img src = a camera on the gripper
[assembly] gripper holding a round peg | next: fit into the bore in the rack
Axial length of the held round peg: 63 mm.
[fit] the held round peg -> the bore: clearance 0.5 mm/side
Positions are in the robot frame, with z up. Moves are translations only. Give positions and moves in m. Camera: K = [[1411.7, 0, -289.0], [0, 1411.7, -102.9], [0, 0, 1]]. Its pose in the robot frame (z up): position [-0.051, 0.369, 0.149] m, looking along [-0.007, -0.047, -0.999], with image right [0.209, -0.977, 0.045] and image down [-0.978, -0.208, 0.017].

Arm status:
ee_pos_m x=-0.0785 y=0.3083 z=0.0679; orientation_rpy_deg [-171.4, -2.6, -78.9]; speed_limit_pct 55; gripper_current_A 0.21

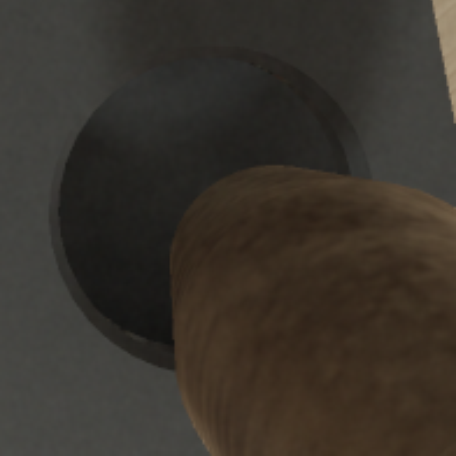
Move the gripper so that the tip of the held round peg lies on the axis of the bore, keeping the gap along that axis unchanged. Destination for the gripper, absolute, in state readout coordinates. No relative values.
x=-0.0760 y=0.3122 z=0.0679
